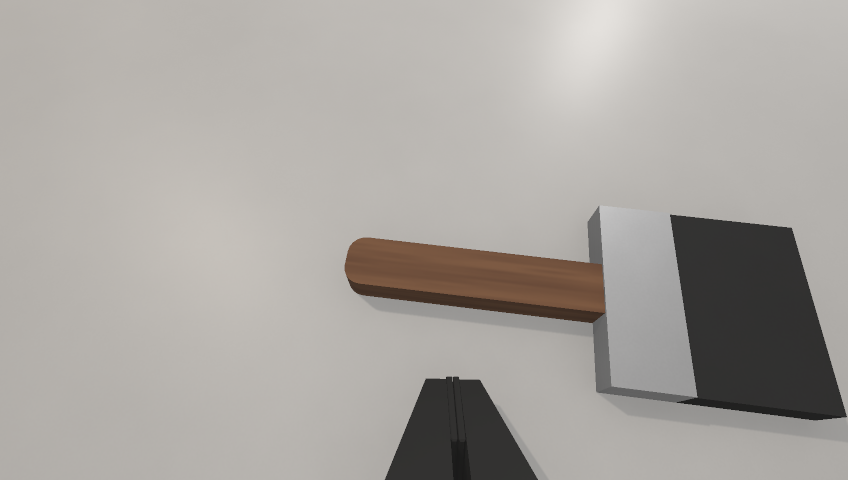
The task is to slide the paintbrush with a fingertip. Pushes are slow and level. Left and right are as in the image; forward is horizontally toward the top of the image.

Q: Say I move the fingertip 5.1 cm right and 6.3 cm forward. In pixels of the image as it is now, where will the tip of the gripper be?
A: (578, 225)

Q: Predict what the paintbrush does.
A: It slides, and turns clockwise by about 35° (seen from above).

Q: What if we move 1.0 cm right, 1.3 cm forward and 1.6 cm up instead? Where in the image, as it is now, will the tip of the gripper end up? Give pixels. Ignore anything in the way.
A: (487, 344)
